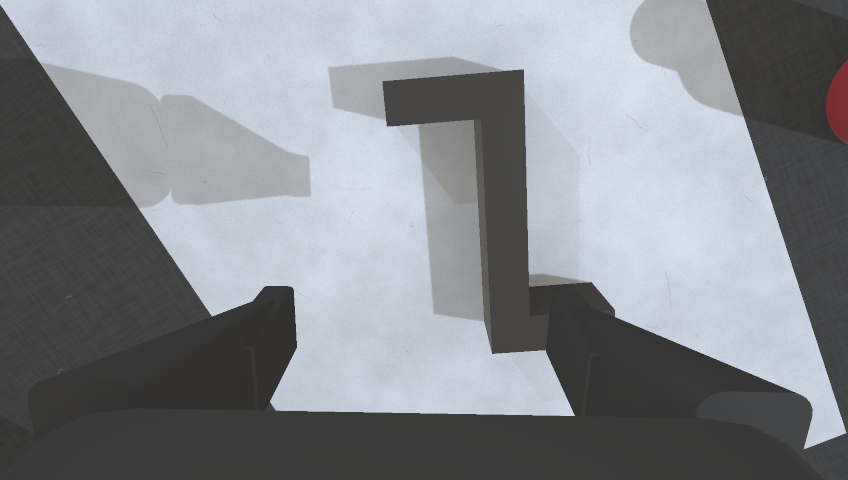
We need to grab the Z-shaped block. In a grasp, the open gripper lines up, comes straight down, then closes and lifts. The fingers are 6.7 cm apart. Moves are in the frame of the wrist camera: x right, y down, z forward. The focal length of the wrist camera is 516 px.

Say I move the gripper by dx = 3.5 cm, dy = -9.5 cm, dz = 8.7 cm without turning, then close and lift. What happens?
A finger hits the Z-shaped block on the way in.
